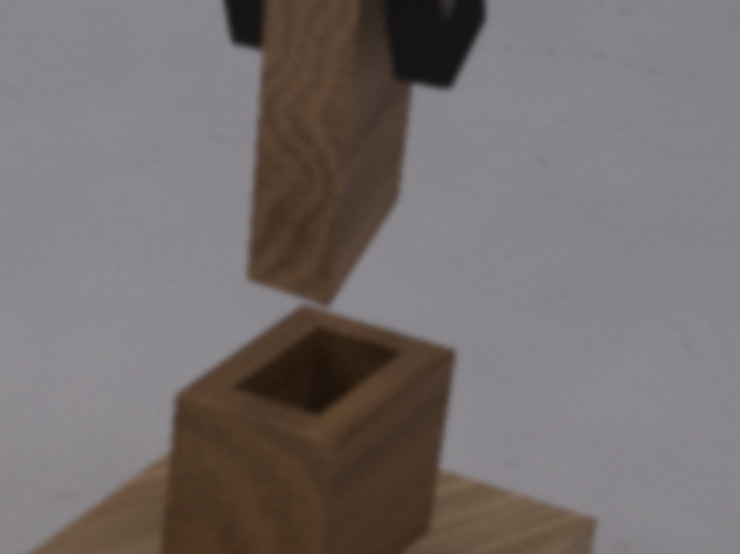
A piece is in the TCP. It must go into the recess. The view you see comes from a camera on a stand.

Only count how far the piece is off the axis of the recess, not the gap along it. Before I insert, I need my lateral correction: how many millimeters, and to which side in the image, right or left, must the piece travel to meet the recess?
2 mm, right

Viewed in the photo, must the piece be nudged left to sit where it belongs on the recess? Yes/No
No

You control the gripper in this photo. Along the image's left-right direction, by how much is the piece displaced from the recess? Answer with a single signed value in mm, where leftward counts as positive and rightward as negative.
+2 mm

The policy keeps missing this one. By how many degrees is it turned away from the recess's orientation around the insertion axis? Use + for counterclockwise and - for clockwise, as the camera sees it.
5.7°

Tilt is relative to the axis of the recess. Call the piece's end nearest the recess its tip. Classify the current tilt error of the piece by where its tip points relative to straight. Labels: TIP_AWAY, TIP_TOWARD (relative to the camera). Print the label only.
TIP_AWAY

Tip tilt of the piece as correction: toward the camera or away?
As correction, the tip should be tilted 19.3° toward the camera.

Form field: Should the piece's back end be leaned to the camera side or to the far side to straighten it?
The back end should be leaned 19.3° to the far side.

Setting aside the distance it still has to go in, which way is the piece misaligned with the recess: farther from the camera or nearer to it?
Farther

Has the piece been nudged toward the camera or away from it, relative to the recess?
Away from it

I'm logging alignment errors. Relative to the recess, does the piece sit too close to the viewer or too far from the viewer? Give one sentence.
It sits too far from the viewer.
